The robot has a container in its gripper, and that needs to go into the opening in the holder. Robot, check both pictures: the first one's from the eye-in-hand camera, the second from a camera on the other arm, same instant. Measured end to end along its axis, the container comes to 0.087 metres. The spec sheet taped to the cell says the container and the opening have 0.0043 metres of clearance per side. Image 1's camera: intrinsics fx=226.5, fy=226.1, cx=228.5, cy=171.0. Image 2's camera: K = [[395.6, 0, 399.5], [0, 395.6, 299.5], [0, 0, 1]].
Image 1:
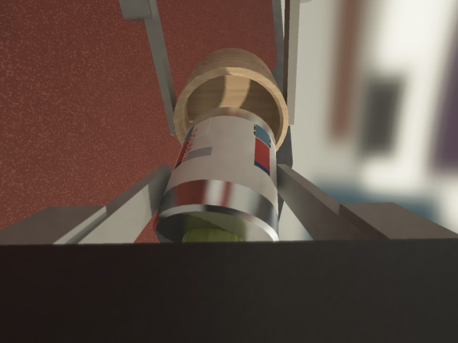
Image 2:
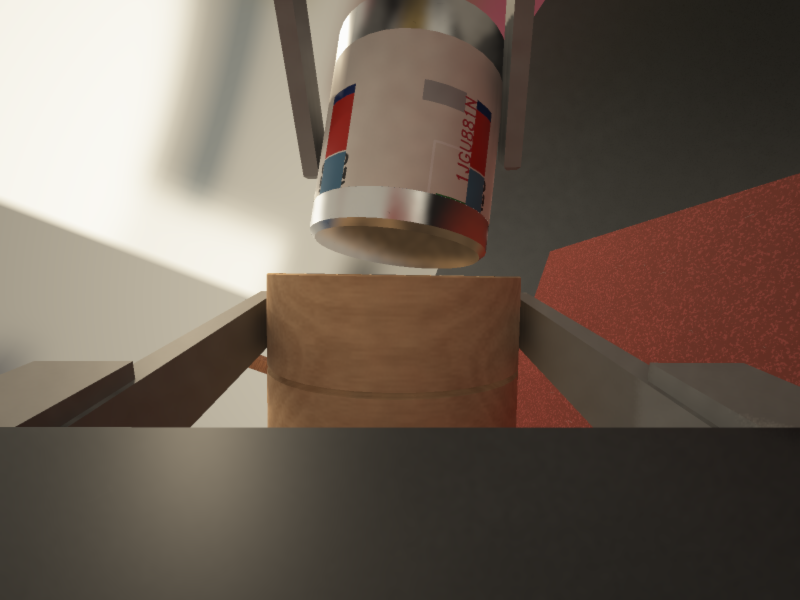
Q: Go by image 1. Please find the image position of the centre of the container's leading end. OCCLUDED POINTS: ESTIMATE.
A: (230, 144)

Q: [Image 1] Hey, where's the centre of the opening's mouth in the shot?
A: (230, 127)

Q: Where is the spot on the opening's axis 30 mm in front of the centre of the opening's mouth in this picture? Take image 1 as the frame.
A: (230, 149)

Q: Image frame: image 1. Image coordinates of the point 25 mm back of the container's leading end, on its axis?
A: (226, 169)

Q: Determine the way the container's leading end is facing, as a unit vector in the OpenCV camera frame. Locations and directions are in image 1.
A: [0.11, -0.74, 0.67]

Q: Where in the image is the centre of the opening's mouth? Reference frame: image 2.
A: (394, 274)

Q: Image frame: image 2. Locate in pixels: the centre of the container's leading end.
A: (396, 251)

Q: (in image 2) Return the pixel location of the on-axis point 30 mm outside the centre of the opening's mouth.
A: (395, 184)

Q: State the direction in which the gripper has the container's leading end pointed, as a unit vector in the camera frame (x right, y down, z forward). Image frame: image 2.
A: [-0.13, 0.99, -0.10]

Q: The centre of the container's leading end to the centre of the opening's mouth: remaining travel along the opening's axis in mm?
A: 8.5 mm

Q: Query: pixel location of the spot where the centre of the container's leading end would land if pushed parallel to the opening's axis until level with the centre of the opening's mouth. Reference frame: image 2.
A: (396, 274)

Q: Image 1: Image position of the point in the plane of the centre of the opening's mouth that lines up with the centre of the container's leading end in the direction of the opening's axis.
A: (230, 138)

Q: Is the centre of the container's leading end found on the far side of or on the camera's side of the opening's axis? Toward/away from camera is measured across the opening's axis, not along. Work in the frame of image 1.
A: Far side

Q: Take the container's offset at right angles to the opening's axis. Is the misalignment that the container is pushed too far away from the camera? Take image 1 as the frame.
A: Yes

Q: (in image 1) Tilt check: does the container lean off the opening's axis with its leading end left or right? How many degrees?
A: 6 degrees right

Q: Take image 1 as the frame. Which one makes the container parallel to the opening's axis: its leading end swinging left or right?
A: Left

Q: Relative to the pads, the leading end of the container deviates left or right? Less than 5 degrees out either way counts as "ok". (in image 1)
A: Right

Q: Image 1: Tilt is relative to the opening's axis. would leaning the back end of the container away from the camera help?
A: no

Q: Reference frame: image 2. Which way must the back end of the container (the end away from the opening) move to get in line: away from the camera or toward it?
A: Toward it

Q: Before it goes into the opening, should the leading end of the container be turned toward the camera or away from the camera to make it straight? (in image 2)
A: away
